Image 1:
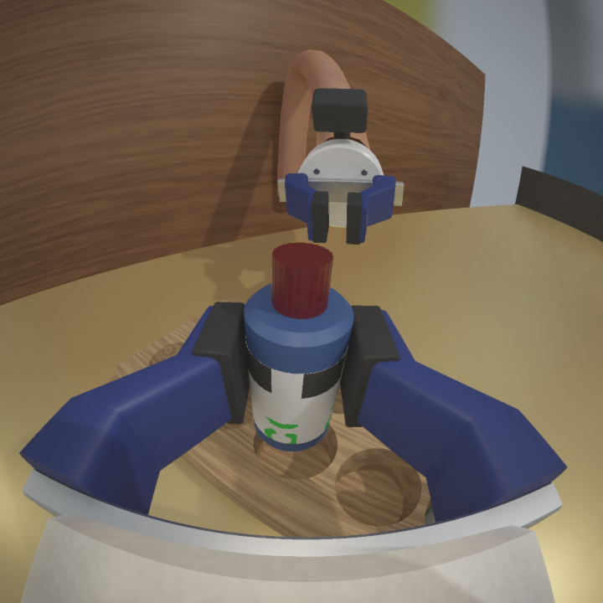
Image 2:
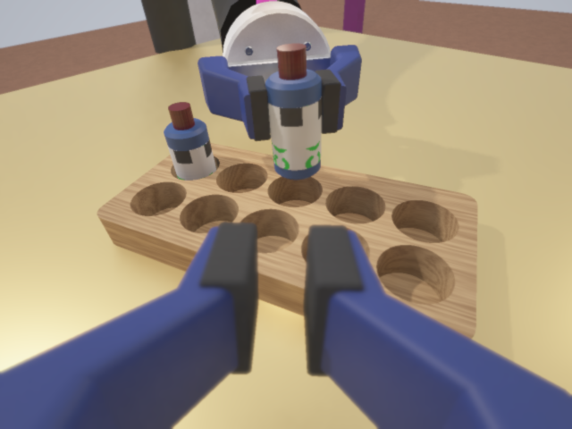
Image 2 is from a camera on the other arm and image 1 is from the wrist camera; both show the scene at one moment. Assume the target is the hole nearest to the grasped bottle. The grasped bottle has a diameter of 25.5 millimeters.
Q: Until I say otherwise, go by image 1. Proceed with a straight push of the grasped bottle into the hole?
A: Yes. It's lined up and straight, so guide it straight in.
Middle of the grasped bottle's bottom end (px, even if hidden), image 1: (291, 421)
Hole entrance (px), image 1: (295, 442)
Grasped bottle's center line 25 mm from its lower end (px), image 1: (294, 375)
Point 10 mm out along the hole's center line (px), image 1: (296, 428)
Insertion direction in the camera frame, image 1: [-0.03, 0.86, 0.51]
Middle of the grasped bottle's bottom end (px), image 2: (297, 168)
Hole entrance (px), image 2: (294, 189)
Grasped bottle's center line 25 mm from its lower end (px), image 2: (295, 126)
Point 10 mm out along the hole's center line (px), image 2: (294, 175)
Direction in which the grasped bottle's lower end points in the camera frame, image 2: [0.07, 0.77, 0.63]
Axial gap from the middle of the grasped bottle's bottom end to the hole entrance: 14.1 mm
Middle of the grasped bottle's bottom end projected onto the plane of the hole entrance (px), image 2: (298, 189)
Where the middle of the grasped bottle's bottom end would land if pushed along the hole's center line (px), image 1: (290, 441)
